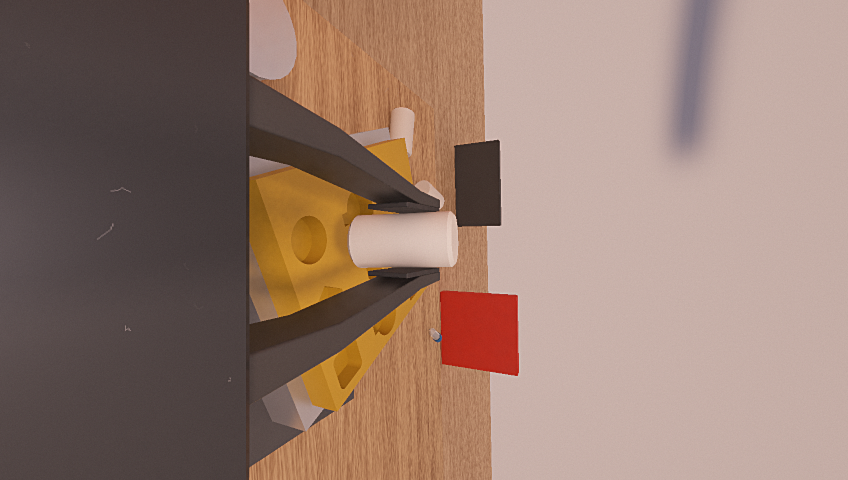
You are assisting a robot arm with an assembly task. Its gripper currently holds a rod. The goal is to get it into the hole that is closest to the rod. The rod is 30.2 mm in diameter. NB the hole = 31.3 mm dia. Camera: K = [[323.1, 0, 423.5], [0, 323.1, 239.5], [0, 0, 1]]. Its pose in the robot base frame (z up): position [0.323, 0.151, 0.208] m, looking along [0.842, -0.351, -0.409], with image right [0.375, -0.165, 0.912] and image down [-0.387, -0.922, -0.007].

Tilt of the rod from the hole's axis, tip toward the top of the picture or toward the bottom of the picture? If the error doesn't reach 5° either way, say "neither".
neither

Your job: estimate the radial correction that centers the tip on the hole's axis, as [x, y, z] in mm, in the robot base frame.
[4.4, -0.6, 0.0]

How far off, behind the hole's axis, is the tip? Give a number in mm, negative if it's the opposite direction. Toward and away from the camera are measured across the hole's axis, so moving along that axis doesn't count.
-4.2

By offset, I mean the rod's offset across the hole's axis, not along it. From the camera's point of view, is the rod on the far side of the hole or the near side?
The near side

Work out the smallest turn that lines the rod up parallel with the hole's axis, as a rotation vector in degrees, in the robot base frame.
[-3, -10, 0]

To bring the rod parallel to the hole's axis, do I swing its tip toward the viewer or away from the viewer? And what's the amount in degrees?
11° away

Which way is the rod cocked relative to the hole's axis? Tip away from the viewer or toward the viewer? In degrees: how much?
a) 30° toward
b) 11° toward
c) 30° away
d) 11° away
b

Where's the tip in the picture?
[357, 241]

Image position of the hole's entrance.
[310, 240]

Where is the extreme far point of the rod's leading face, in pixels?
[366, 241]

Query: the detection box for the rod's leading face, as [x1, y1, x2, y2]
[347, 219, 366, 264]

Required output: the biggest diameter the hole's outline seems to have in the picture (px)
49

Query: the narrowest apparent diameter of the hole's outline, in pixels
36

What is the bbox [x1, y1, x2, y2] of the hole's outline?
[291, 215, 326, 264]

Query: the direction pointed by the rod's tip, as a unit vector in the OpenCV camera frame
[-0.97, 0.03, 0.23]

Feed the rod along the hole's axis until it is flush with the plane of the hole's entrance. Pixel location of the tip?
[305, 241]

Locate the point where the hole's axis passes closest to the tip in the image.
[362, 239]
